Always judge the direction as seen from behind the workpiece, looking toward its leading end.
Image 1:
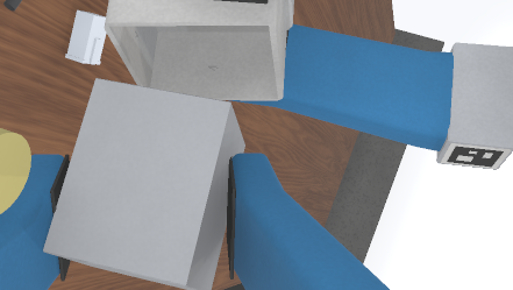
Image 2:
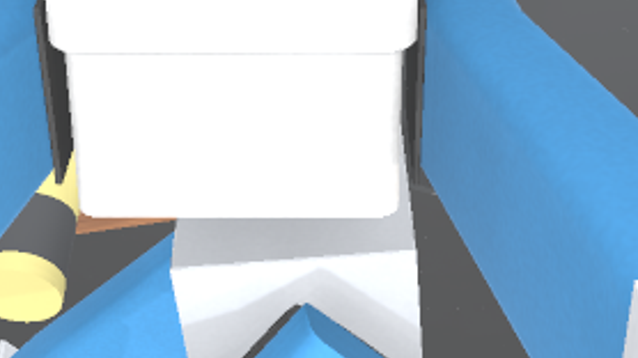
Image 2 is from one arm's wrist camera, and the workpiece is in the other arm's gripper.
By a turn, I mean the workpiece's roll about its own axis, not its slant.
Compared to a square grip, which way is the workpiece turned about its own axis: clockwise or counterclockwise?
counterclockwise
